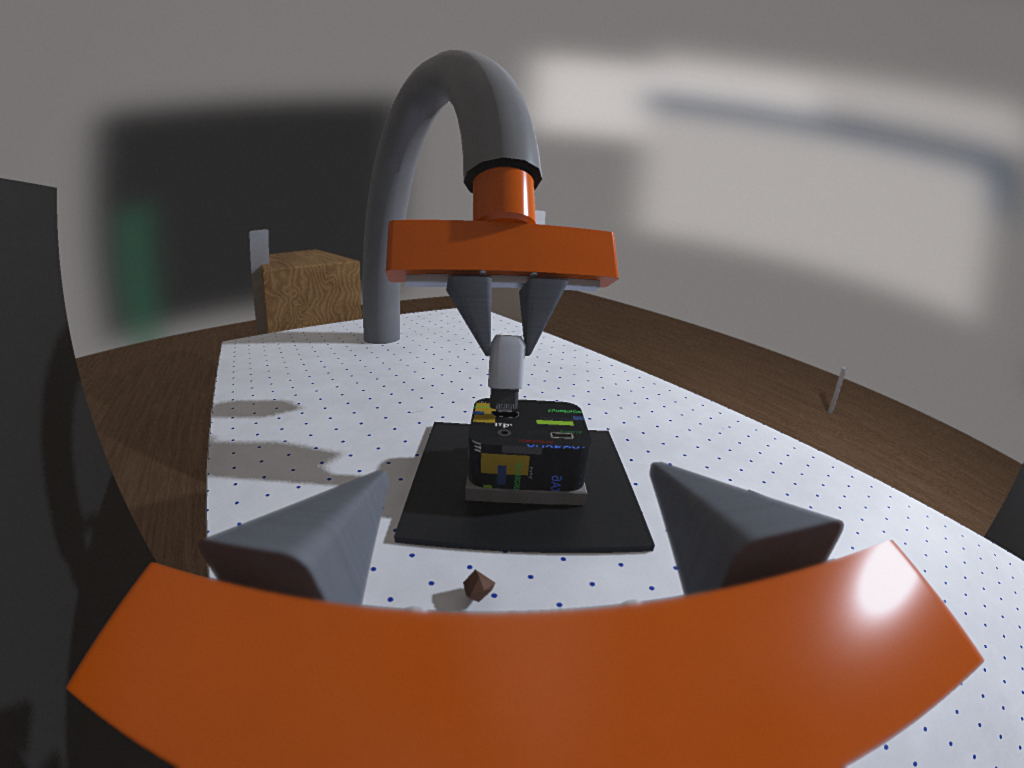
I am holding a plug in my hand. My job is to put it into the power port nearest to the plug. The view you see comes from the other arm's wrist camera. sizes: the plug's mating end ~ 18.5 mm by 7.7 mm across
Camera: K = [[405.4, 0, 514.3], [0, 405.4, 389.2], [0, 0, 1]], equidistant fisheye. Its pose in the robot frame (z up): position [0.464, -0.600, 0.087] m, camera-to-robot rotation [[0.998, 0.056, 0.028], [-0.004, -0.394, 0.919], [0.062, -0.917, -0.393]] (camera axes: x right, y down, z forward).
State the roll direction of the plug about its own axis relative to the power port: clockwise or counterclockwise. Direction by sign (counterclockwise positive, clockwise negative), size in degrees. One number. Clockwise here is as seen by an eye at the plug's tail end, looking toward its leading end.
+11
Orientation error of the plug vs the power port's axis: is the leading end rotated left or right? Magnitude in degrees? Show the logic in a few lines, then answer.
Leading end at (503, 408)
30 mm back along its center line: (506, 364)
If it were straight, that would be at (506, 366)
The difference has a component of 0.2 px right
At about 1.53 px/mm, that's 0.2 / 1.53 = 0.1 mm
Its tail end leans asin(0.1 / 30) = 0° that way
Answer: 0 degrees
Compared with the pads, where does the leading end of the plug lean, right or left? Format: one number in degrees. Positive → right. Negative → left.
-3
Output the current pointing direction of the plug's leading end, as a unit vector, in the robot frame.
[-0.01, -0.20, -0.98]
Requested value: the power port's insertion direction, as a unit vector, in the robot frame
[0.00, 0.00, -1.00]
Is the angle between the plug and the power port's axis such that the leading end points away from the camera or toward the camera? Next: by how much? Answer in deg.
Toward, 11 degrees
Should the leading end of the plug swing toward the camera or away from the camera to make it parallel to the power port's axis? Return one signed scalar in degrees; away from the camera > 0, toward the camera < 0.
+11
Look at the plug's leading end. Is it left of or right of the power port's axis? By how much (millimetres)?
Left, 1.0 mm
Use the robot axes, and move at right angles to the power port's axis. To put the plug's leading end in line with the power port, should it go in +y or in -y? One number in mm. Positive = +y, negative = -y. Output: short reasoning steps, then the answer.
Move right ≈ 1.0 mm, along [1.00, -0.01, 0.00]
Move away from the camera ≈ 3.4 mm, along [0.01, 1.00, 0.00]
y: 1.0 × -0.01 + 3.4 × 1.0 = 3.4 mm
Answer: +3.4
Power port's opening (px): (505, 414)
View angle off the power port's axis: 63 degrees
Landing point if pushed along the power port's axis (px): (503, 416)
